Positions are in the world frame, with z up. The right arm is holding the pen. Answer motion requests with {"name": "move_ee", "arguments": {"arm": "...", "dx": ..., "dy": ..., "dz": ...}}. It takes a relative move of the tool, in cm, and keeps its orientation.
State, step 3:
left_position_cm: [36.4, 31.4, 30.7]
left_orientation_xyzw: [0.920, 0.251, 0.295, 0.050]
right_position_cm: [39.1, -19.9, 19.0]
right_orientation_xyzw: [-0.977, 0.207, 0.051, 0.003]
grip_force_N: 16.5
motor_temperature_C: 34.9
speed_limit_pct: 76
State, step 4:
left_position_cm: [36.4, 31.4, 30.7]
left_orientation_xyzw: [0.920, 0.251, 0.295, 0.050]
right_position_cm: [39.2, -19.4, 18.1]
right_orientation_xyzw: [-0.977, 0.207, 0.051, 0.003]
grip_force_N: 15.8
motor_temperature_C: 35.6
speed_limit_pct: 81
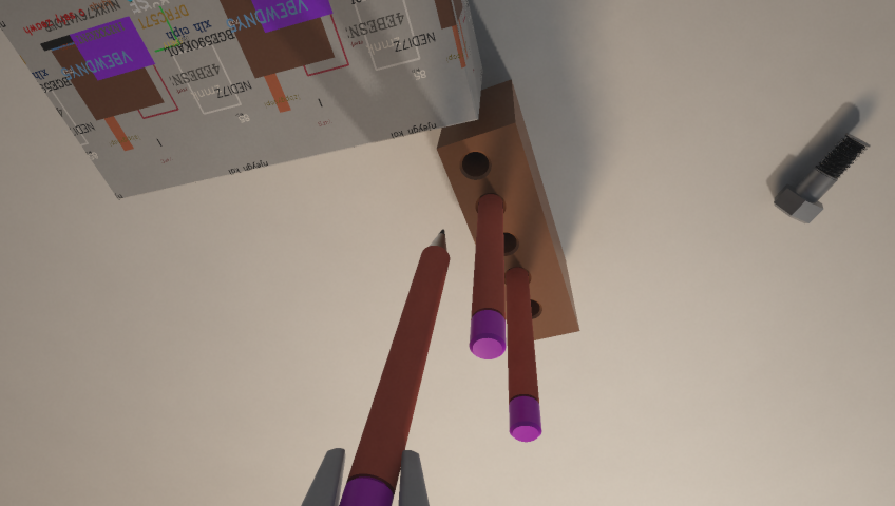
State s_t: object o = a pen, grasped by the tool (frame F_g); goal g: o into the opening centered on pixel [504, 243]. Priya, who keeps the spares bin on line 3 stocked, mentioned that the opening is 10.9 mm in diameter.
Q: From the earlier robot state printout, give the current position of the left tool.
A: [36.4, 31.4, 30.7]

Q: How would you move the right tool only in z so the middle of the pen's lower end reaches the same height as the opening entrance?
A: {"name": "move_ee", "arguments": {"arm": "right", "dx": 0.0, "dy": 0.0, "dz": -2.2}}

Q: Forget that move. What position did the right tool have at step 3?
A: [39.1, -19.9, 19.0]
